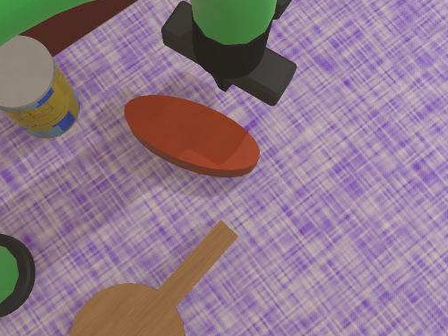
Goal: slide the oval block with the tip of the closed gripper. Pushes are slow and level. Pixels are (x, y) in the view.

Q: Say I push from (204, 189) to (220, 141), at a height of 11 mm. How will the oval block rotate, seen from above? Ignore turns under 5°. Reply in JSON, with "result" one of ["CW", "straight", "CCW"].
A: {"result": "CCW"}
